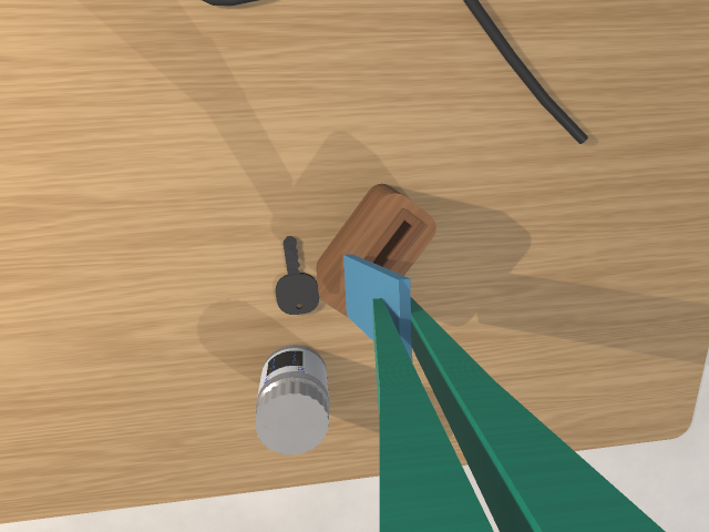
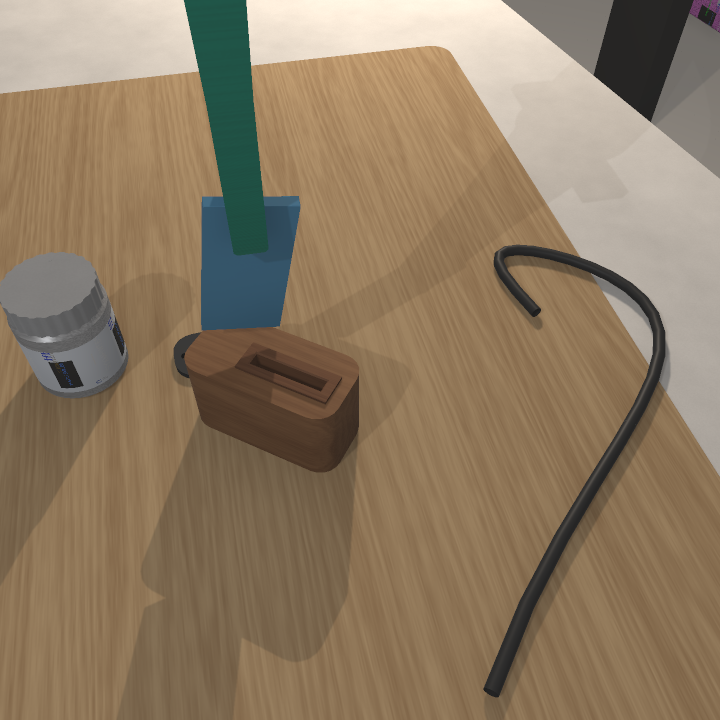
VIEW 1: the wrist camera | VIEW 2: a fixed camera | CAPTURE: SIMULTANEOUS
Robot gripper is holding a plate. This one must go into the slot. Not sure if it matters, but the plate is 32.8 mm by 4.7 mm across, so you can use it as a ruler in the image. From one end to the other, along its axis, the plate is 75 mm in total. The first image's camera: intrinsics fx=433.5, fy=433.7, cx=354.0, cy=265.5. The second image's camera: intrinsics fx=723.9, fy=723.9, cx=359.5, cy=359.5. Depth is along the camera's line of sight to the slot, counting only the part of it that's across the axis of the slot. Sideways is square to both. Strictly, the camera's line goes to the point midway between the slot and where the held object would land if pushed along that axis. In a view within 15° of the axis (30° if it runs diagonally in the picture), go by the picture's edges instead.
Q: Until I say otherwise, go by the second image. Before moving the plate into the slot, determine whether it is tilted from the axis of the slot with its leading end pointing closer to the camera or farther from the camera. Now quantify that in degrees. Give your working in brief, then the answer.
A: Leading end at (240, 324)
30 mm back along its center line: (244, 281)
If it were straight, that would be at (231, 272)
The difference has a component of 9.4 px closer to the camera
At about 1.76 px/mm, that's 9.4 / 1.76 = 5.3 mm
Its tail end leans asin(5.3 / 30) = 10° that way, so its leading end points farther from the camera
So: farther, 10°
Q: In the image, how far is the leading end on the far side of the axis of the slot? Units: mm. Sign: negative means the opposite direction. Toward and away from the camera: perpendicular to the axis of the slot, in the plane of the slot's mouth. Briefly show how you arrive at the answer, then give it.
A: The second image: leading end at (240, 324), slot at (288, 371)
The first image: leading end at (349, 285), slot at (389, 248)
Let g be the gap along the axis, d the offset away from the second image's camera, and s the offset to the right in the second image
s ≈ -16.7 mm
In the second image it looks 22.2 mm out along the axis: 0.63 g + 0.77 d + 0.03 s = 22.2
In the first image it looks 3.4 mm out along the axis: 0.33 g - 0.53 d - 0.78 s = 3.4
Solving: g = 7.9 mm, d = 23.1 mm
So: 23.1
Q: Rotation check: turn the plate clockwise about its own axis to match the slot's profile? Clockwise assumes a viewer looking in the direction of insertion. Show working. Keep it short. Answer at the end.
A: Across its leading end, its midline runs from (201, 326) to (279, 322)
Matched to the slot, that would run from (207, 306) to (274, 342)
So it's rolled about 37° counterclockwise
So: yes
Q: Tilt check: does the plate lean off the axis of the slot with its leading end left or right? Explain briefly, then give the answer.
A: Leading end at (240, 324)
30 mm back along its center line: (244, 281)
If it were straight, that would be at (231, 272)
The difference has a component of 11.7 px right
At about 2.58 px/mm, that's 11.7 / 2.58 = 4.5 mm
Its tail end leans asin(4.5 / 30) = 9° that way, so its leading end points left
So: left
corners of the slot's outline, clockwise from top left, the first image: (404, 220), (413, 226), (375, 276), (366, 270)
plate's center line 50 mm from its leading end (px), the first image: (381, 307)
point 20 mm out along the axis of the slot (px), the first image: (397, 259)
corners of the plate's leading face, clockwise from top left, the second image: (200, 321), (278, 317), (279, 326), (201, 330)
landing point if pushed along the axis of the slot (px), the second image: (242, 336)
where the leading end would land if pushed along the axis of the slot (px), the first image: (347, 280)
